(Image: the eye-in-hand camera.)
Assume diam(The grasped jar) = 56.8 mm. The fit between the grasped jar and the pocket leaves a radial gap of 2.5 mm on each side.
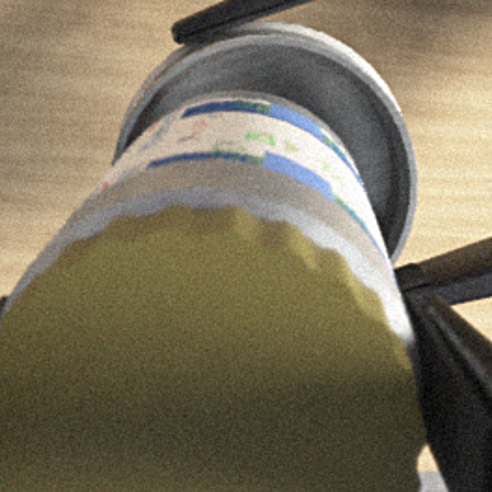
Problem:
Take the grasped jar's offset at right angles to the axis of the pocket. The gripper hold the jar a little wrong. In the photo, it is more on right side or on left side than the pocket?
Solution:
Left side

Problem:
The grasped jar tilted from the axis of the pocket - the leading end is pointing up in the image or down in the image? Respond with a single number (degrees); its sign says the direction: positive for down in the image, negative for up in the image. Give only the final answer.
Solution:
1

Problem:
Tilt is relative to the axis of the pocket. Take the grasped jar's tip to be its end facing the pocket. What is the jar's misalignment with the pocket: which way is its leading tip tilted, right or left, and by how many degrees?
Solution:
Right, 3 degrees

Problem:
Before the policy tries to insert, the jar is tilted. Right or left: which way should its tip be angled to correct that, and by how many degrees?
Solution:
Left, 3 degrees

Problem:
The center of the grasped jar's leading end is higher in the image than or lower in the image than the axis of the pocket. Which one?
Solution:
Lower
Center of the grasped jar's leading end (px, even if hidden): (237, 218)
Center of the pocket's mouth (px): (263, 195)
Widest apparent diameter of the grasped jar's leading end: 235 px
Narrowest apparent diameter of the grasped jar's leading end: 228 px
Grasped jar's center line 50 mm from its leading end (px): (224, 287)
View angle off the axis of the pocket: 13°
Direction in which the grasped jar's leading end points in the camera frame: [0.08, -0.36, 0.93]

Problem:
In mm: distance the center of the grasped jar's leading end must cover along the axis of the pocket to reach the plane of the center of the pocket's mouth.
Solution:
Can't tell exactly from nearly end-on: about 0 to 17 mm. A side view would settle it.
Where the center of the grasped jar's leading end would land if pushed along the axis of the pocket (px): (237, 215)
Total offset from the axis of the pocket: 7.3 mm
